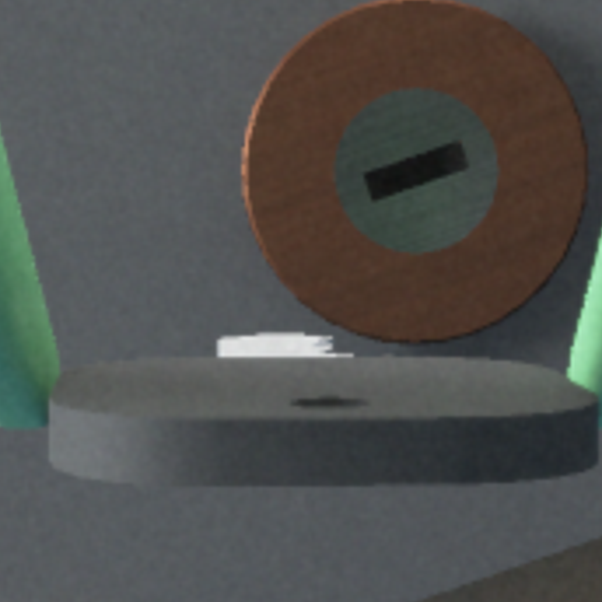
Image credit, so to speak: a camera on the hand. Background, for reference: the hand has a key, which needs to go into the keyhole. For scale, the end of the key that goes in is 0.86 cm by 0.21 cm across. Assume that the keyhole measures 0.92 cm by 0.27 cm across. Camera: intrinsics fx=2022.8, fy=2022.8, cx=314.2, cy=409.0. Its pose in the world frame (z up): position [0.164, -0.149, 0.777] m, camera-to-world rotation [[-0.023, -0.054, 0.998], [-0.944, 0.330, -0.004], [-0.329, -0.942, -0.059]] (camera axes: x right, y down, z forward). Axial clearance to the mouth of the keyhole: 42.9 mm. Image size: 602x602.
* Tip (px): (280, 350)
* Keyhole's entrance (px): (416, 171)
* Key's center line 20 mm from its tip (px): (300, 384)
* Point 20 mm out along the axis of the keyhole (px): (434, 155)
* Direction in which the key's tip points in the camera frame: [-0.07, -0.13, 0.99]
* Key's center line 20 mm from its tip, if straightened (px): (282, 358)
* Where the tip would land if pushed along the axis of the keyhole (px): (277, 338)
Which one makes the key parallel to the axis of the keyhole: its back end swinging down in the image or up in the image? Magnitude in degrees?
4.3° up
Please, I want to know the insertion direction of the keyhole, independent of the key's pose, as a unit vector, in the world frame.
[1.00, 0.00, 0.00]
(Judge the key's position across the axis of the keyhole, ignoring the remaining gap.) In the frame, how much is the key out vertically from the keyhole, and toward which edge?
15 mm, toward the bottom edge
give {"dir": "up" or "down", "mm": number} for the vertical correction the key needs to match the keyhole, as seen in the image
{"dir": "up", "mm": 15}
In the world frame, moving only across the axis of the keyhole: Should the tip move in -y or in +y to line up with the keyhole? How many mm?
17 mm -y
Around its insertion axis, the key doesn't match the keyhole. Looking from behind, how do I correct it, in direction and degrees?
Counter-clockwise by 19.2°
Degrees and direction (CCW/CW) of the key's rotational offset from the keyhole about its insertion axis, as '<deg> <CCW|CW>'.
19.2 CW
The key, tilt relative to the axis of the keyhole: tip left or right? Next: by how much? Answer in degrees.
2.9° left
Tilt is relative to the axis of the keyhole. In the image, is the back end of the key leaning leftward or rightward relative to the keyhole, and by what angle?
Rightward, 2.9°
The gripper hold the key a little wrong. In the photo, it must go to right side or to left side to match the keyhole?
Right side
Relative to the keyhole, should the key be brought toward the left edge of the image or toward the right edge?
It should be brought toward the right edge.
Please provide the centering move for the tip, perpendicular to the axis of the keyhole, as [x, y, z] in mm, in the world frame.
[0.0, -16.6, 9.9]
